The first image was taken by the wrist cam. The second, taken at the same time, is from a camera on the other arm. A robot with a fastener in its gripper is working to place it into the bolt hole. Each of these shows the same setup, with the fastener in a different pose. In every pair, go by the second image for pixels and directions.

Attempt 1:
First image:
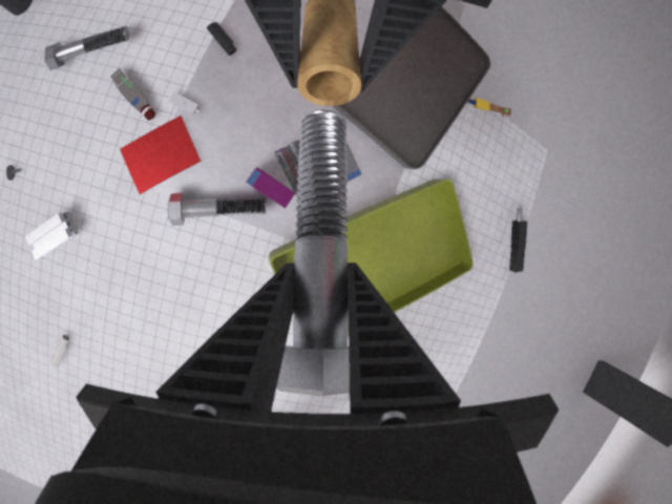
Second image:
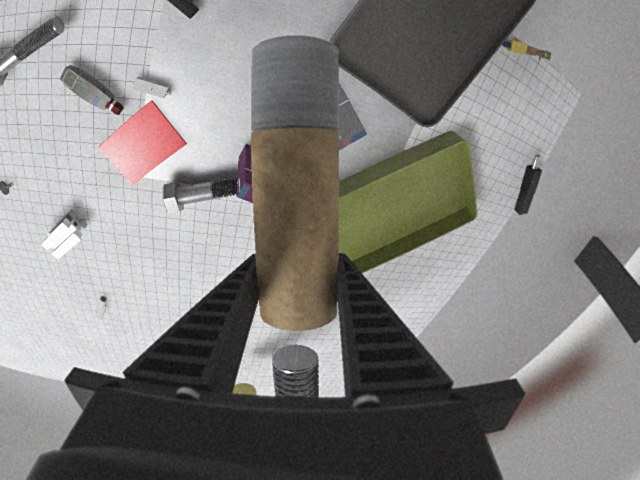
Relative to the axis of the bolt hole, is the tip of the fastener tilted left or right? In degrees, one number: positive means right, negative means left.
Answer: 0
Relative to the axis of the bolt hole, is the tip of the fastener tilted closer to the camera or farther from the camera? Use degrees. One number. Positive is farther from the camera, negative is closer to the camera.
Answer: -1
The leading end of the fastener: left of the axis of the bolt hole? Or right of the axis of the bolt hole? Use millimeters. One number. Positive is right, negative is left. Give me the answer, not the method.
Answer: -2
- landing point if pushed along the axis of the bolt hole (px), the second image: [292, 311]
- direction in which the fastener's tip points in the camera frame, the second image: [0.00, -0.96, -0.27]

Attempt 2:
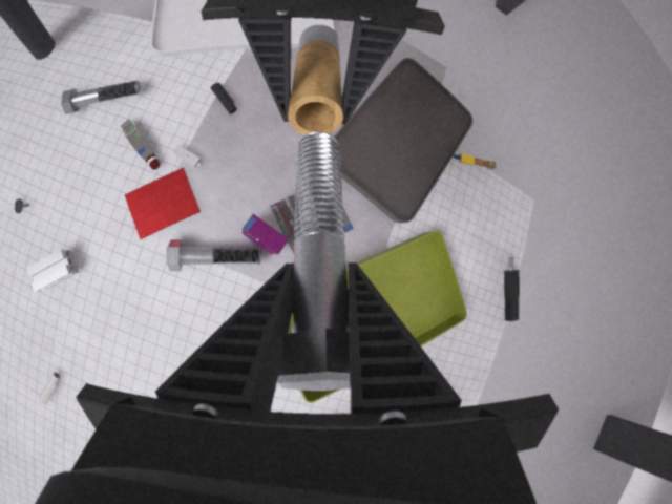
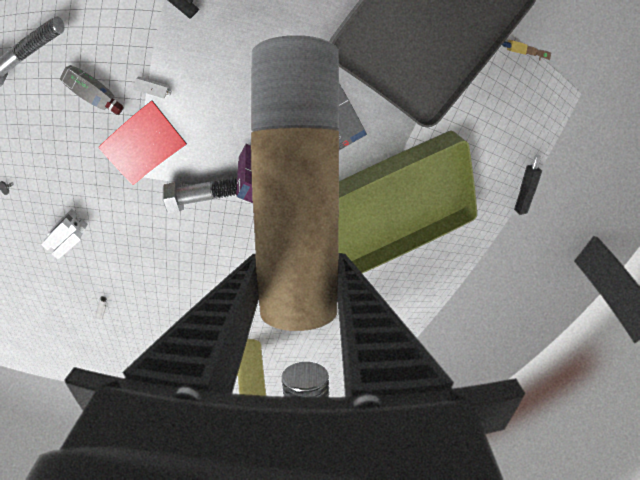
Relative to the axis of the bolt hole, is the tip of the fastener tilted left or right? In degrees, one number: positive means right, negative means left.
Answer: -1
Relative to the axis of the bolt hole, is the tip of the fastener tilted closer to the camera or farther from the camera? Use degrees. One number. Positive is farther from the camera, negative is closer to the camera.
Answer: 1
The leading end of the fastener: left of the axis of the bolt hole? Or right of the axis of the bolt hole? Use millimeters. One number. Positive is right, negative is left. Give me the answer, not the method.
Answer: 2
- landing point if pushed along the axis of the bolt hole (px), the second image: [303, 316]
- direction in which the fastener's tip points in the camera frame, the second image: [-0.03, -0.97, -0.24]

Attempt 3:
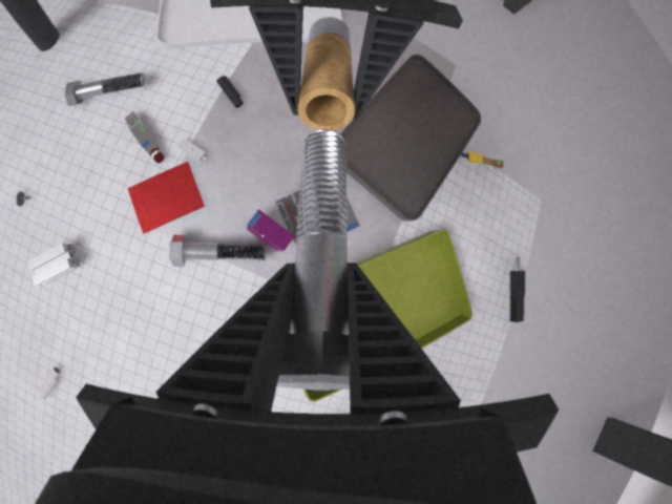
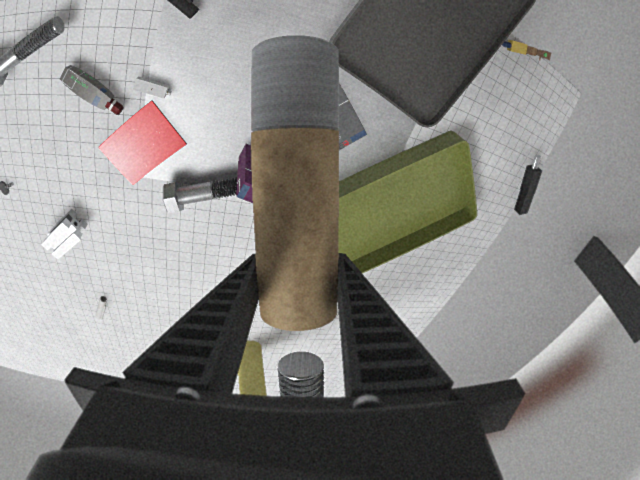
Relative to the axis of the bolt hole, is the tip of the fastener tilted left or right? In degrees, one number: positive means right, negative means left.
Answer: 0
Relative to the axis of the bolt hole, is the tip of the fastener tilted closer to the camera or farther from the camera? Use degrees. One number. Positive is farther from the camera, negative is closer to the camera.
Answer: 0
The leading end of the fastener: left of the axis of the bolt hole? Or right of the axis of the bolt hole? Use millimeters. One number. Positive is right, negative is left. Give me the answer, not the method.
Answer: 0
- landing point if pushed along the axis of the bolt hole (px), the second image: [298, 311]
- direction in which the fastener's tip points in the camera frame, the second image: [0.00, -0.97, -0.26]

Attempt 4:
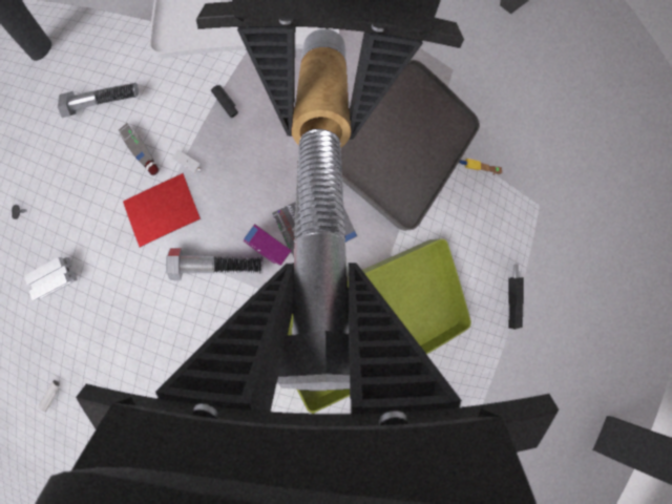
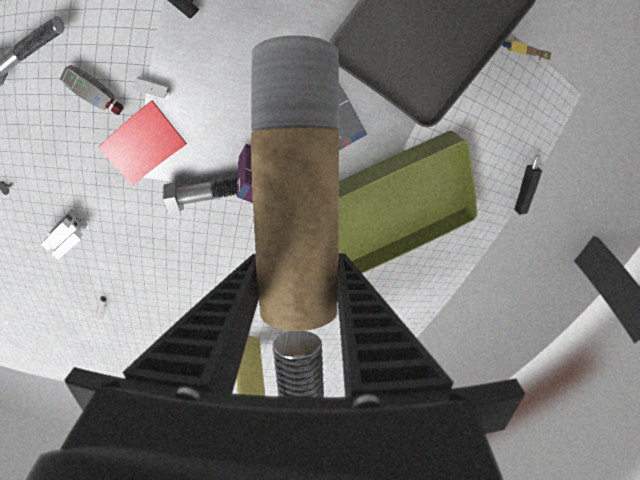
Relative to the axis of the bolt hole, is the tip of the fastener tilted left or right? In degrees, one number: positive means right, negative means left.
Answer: -1
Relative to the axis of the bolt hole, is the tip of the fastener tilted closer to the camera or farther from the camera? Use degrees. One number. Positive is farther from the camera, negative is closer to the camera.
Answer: 0
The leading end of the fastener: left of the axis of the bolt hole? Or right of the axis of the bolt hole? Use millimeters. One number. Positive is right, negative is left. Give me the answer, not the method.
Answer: -1
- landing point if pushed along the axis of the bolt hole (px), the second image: [295, 315]
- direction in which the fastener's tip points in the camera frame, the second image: [-0.03, -0.97, -0.25]

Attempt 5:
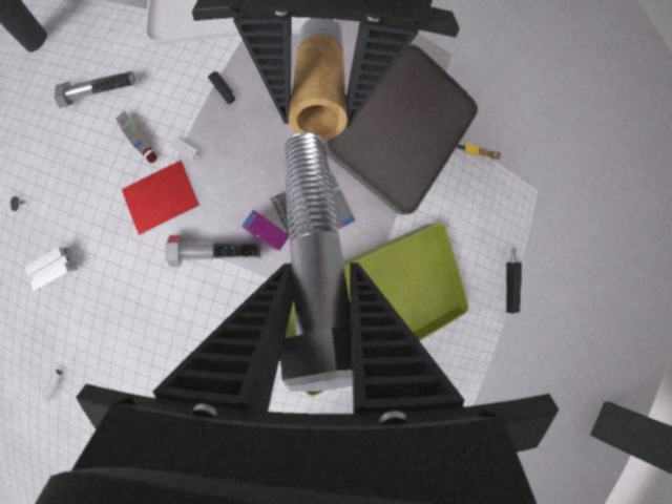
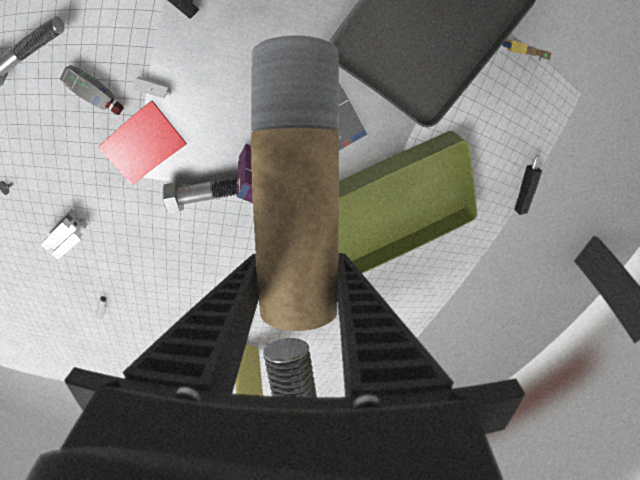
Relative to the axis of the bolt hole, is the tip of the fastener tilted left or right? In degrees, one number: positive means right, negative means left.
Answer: -6
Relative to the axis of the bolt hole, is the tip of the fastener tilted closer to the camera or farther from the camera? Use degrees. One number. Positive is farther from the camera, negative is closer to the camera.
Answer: 5
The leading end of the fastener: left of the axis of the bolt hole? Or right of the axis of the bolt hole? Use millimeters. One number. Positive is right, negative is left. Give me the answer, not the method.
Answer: -6
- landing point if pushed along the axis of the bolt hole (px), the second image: [283, 310]
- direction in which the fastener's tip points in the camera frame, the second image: [-0.11, -0.98, -0.18]
